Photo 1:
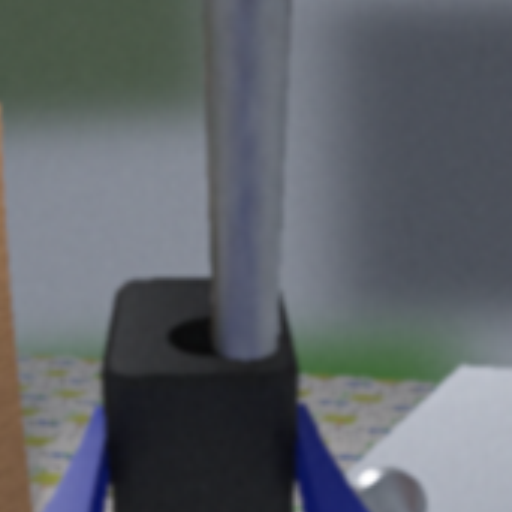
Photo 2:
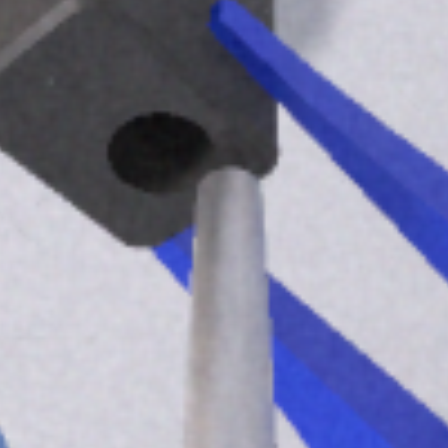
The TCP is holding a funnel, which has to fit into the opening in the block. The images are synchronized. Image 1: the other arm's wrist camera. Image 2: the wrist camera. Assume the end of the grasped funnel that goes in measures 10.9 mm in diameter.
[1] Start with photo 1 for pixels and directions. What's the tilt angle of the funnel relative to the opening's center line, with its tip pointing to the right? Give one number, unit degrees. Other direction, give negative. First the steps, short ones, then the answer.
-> Tip at (245, 344)
30 mm back along its center line: (246, 126)
If it were straight, that would be at (246, 126)
The difference has a component of 0.4 px to the left
At about 8.08 px/mm, that's 0.4 / 8.08 = 0.0 mm
Its back end leans asin(0.0 / 30) = 0° that way
So: 0
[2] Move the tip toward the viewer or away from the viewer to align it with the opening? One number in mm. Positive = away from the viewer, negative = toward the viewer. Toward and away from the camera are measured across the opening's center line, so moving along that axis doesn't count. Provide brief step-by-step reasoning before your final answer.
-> Photo 1: tip at (245, 344), opening at (214, 335)
Photo 2: tip at (229, 193), opening at (161, 154)
Let g be the gap along the axis, d the offset away from photo 1's camera, and s the offset to the right in photo 1
s ≈ 4.3 mm
In photo 1 it looks -1.3 mm out along the axis: 0.9 g + 0.43 d - 0.01 s = -1.3
In photo 2 it looks 4.5 mm out along the axis: 0.65 g - 0.55 d - 0.53 s = 4.5
Solving: g = 2.9 mm, d = -8.9 mm
So: 8.9
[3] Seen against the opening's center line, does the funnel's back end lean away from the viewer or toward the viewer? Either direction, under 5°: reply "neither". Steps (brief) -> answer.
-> If it were straight, the funnel would be seen about 64° from end-on
It's seen about 64° from end-on
Its back end leans 64 - 64 = 0°
So: neither
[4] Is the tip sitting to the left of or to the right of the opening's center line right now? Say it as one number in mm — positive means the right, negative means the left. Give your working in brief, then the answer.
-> Tip at (245, 344), opening at (214, 335)
Gap along the axis ≈ 2.9 mm
Pushed straight in, it lands at (245, 363)
Its miss has a component of 30.2 px to the right
Scale that way ≈ 7.07 px/mm
Offset = 30.2 / 7.07 = 4.3 mm
So: 4.3
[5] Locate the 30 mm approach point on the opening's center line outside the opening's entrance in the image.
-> (213, 133)
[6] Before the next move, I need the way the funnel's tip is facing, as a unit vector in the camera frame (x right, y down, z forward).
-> [-0.01, 0.89, 0.45]
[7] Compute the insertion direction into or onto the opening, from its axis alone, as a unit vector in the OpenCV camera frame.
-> [-0.01, 0.90, 0.44]
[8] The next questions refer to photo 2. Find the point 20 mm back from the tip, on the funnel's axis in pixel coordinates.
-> (229, 304)
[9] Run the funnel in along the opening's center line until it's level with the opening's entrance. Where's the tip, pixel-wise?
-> (230, 178)
